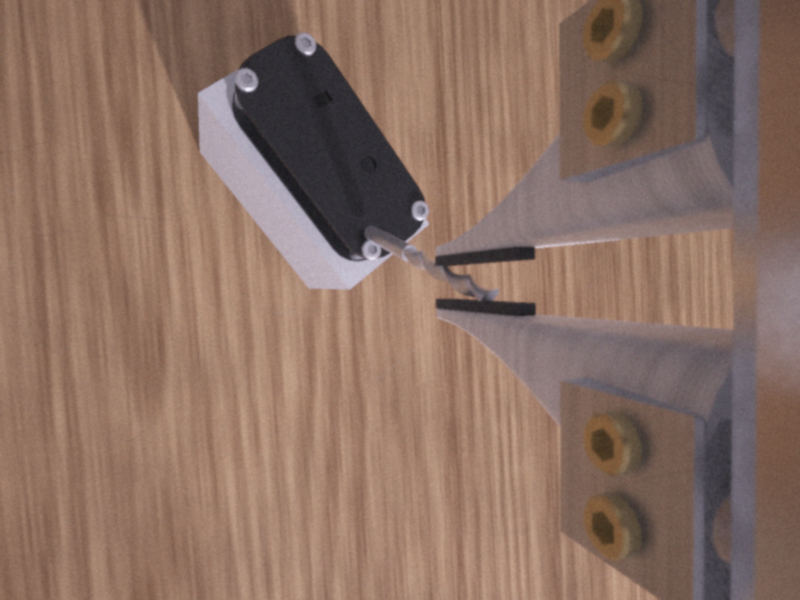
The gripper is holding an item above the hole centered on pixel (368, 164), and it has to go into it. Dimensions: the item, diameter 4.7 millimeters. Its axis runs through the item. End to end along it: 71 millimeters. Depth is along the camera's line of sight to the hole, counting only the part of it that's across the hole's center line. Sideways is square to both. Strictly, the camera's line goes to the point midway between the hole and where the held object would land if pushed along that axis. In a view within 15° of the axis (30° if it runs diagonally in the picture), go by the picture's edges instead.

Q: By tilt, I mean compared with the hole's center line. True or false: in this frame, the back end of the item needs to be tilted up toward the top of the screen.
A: True
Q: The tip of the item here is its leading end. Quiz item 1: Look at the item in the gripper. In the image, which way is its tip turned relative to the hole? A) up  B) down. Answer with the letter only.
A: A
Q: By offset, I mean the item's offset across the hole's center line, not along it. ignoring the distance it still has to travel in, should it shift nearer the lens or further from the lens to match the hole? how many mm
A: further from the lens, 11.9 mm
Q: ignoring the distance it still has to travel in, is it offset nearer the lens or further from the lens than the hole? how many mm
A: nearer the lens, 11.9 mm
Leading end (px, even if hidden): (370, 232)
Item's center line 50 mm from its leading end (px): (441, 270)
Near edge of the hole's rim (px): (361, 168)
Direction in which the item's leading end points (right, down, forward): [-0.41, -0.30, 0.86]
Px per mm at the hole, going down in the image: 3.1
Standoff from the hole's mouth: 4.0 mm
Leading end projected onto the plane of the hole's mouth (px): (366, 233)
